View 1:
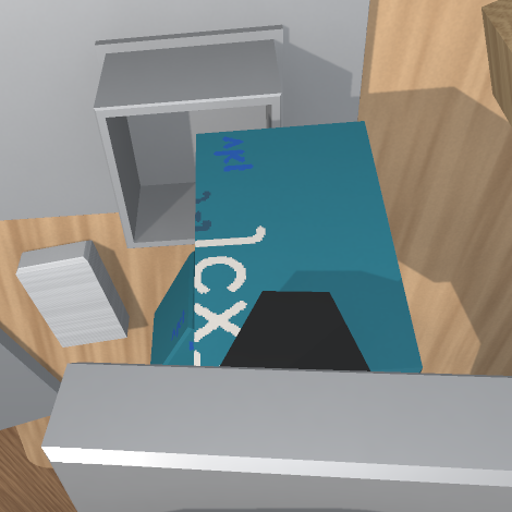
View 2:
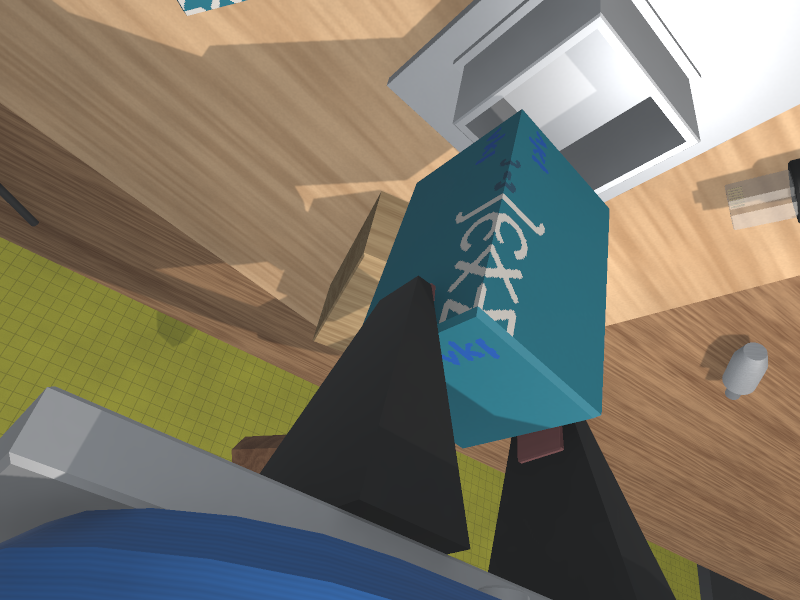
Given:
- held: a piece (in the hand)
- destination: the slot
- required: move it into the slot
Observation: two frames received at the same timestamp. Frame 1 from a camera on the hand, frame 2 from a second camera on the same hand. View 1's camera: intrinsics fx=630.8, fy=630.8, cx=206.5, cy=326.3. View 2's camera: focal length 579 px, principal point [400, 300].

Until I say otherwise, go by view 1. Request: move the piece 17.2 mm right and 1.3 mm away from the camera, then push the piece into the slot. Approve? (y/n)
No. That move goes the wrong way. Tilt the piece's tail end 5.9° towards the camera, pivoting on its tip. Shift the piece 17.2 mm left and 1.3 mm away from the camera. Then push it straight in.
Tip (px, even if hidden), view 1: [278, 187]
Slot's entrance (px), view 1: [196, 180]
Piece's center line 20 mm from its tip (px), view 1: [286, 261]
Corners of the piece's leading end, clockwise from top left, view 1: [201, 134], [358, 122], [344, 232], [213, 240]
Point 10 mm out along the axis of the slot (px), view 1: [195, 210]
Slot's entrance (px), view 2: [572, 133]
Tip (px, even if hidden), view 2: [510, 192]
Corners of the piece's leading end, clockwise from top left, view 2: [422, 181], [521, 112], [603, 205], [501, 256]
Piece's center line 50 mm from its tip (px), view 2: [472, 372]
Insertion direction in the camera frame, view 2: [0.18, -0.80, 0.58]
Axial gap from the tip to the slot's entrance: 5.9 mm
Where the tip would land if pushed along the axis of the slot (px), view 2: [512, 175]
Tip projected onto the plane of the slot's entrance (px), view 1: [276, 170]
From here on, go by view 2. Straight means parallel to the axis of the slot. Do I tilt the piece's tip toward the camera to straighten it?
Yes.
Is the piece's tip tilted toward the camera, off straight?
No.
